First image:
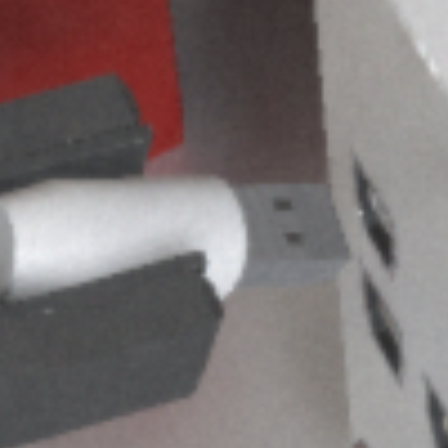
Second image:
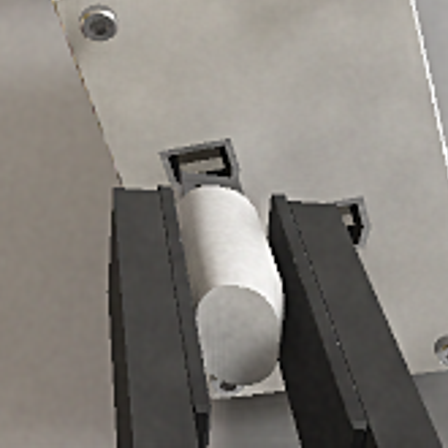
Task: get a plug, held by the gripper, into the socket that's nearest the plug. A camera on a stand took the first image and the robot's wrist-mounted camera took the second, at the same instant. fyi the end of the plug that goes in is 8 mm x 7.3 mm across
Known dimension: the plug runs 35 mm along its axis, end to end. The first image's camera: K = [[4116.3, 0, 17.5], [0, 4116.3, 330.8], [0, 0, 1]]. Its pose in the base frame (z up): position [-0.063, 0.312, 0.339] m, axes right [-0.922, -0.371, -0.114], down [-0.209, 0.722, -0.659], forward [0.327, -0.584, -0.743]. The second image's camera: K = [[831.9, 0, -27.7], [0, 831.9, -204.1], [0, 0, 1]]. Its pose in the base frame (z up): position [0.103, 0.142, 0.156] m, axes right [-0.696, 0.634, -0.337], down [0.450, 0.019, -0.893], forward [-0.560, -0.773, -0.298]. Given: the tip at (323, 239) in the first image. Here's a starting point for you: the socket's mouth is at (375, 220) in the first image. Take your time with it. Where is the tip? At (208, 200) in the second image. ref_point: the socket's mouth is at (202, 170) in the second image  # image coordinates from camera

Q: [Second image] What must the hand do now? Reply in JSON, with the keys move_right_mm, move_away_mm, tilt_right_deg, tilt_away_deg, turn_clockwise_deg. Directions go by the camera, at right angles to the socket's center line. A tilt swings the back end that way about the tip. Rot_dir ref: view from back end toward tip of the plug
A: {"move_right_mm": 0.0, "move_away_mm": -0.2, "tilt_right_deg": 0, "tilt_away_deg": 25, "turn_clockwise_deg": -19}
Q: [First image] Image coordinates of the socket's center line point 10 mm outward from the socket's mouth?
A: (275, 253)
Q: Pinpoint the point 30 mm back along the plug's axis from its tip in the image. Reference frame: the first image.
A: (40, 249)
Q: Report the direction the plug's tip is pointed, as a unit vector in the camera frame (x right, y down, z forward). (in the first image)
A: [0.88, -0.04, 0.47]
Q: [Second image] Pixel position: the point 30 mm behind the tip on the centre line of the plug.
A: (231, 309)
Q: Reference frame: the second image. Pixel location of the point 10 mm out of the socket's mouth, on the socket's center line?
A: (213, 226)
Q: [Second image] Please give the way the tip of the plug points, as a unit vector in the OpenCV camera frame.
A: [0.19, 0.08, 0.98]
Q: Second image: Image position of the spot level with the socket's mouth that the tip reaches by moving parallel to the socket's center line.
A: (203, 171)
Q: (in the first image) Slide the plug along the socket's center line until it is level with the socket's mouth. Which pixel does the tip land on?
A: (375, 222)
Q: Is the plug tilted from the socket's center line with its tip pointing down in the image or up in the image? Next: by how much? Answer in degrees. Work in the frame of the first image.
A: Down, 14°
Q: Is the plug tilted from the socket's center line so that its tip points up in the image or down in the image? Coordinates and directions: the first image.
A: Down
